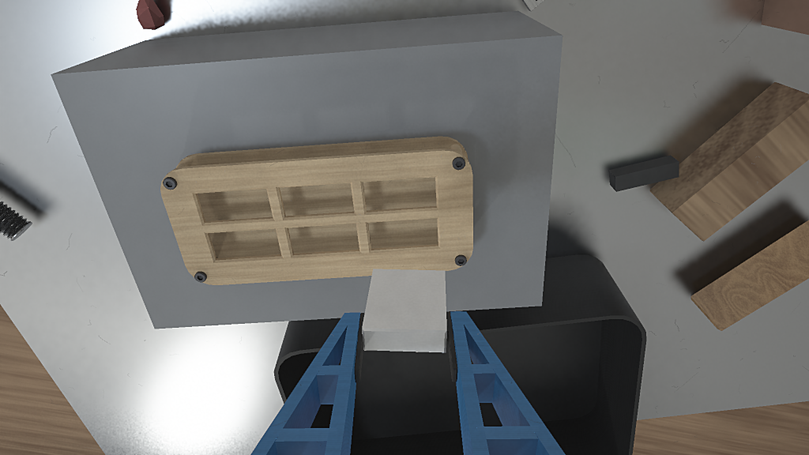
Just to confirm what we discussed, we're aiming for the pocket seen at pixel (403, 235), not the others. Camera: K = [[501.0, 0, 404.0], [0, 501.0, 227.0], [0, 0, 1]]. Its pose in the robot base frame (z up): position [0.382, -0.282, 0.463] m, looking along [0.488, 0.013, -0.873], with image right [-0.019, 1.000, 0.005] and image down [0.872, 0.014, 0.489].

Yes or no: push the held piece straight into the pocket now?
No. Swing the held piece's tail end 3° right, pivoting on its leading end. Twist it 4° counterclockwise, as seen from its tail end. Shift the held piece 9.3 mm farther from the camera. Then slide it straight in.
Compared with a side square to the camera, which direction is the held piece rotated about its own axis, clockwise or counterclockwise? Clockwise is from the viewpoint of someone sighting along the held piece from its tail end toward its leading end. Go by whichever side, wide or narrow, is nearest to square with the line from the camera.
Counterclockwise
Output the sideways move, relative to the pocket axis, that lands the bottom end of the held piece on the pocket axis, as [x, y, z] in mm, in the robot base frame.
[9.3, -1.5, 0.0]
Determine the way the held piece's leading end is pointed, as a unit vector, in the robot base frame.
[-0.01, 0.06, -1.00]
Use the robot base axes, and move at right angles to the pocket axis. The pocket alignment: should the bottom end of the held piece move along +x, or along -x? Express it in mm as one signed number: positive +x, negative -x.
9.3
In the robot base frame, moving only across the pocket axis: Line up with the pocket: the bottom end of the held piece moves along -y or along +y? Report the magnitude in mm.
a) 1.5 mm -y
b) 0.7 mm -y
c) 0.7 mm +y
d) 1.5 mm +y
a
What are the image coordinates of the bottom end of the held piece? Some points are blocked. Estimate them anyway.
x=409, y=279
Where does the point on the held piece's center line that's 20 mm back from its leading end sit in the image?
x=406, y=318
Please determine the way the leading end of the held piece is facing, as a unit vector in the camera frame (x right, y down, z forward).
[0.05, -0.50, 0.87]
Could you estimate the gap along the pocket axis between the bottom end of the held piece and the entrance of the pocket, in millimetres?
45.0
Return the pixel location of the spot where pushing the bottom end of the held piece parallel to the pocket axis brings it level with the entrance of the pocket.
x=407, y=216
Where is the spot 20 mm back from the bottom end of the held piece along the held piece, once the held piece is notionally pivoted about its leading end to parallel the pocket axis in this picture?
x=409, y=317
